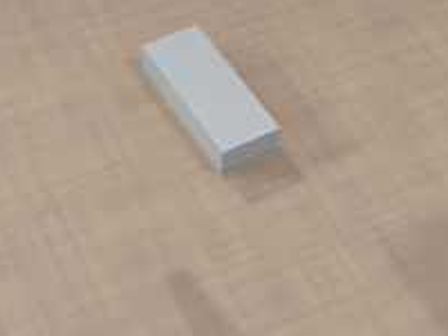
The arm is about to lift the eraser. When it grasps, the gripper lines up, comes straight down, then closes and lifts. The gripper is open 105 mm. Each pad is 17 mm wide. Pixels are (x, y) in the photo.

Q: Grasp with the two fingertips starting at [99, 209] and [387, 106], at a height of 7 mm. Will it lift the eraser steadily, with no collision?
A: Yes.
